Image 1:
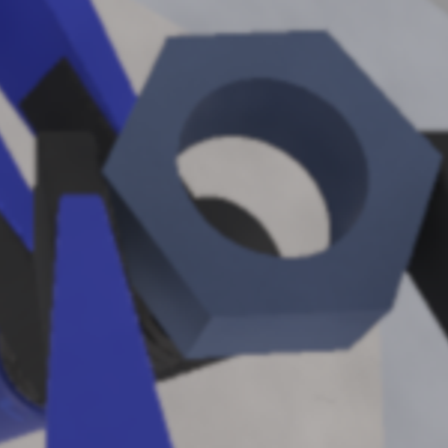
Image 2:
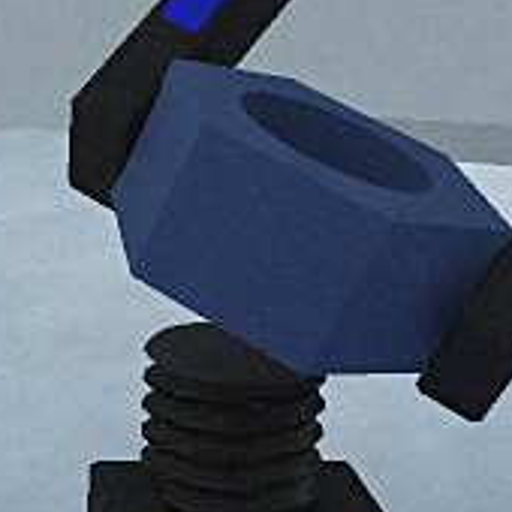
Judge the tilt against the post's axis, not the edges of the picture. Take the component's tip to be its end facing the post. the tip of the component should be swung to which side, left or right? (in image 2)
right
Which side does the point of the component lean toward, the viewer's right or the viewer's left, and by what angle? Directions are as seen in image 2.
The viewer's left, 23°
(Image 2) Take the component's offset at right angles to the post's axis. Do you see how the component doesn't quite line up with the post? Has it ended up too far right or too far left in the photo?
It's ended up too far right.
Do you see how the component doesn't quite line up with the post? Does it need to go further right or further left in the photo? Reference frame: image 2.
It needs to go further left.
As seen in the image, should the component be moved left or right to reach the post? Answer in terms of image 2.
Left
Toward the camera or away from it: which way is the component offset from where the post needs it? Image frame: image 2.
Toward
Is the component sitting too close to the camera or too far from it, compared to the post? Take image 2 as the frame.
Too close
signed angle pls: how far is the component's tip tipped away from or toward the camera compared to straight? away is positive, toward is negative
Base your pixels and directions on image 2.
+9°
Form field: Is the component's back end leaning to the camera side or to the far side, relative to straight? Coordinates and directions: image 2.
The back end leans 9° to the camera side.
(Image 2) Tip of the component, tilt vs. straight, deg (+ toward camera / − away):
-9°
